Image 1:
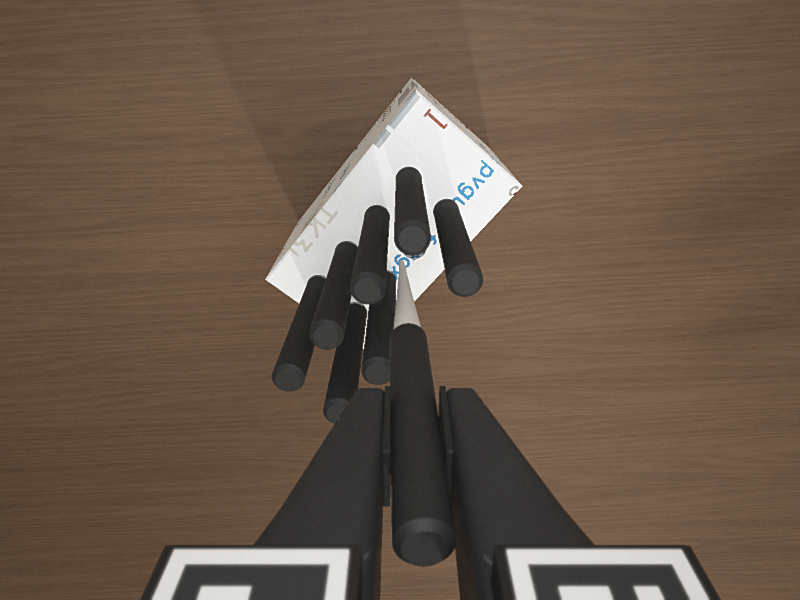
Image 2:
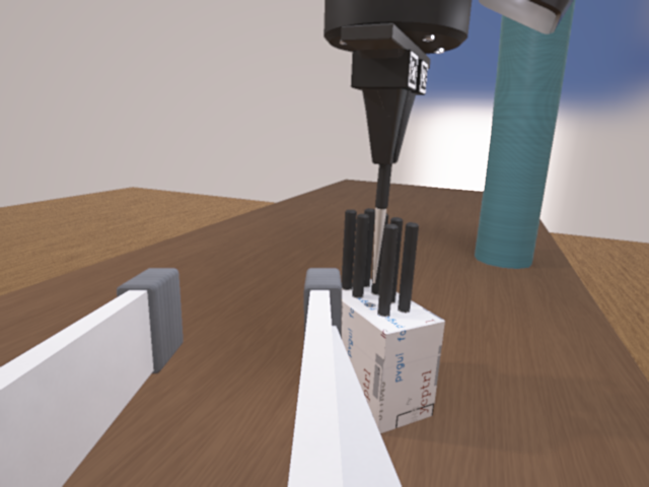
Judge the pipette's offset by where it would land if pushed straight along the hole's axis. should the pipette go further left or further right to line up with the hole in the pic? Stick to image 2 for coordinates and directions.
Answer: further left

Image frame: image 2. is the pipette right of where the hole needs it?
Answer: yes

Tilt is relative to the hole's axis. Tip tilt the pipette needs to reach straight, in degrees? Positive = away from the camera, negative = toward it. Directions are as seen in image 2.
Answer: -2°

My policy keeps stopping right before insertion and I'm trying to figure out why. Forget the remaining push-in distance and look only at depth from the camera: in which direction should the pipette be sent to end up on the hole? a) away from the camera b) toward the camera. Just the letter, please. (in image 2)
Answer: b

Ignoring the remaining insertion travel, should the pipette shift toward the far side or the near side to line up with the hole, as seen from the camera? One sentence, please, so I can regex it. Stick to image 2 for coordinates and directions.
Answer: It should shift toward the near side.
